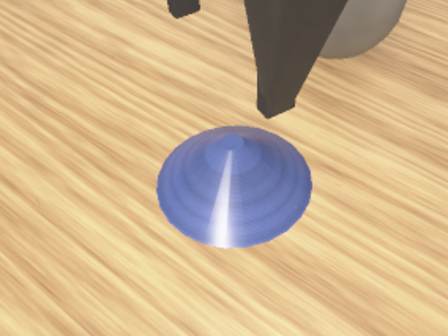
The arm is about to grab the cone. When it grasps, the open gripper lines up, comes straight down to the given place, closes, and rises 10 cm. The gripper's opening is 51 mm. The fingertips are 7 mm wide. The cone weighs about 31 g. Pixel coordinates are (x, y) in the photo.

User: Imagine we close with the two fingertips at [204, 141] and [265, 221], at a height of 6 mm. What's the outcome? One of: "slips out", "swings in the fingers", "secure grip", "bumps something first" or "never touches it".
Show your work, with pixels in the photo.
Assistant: Way in: a finger hits the cone at [211, 132].
Answer: bumps something first
